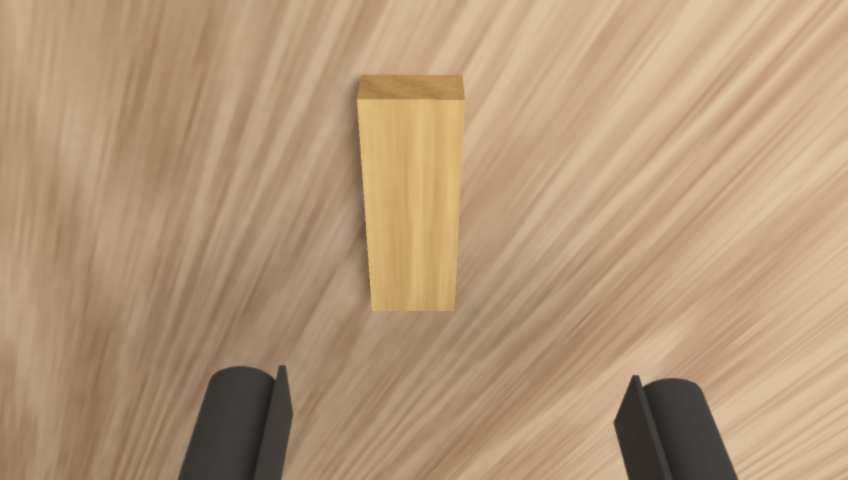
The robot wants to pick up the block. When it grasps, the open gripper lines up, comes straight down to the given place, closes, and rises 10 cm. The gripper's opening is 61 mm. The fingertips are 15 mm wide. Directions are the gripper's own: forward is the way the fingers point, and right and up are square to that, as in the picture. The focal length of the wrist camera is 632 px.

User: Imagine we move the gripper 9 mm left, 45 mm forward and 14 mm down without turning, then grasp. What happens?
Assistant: It's held firmly, and lifts cleanly.

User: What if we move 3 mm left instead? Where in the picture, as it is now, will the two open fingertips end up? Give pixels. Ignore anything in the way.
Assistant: (273, 389) and (605, 398)

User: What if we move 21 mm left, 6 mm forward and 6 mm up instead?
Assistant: (174, 339) and (508, 349)
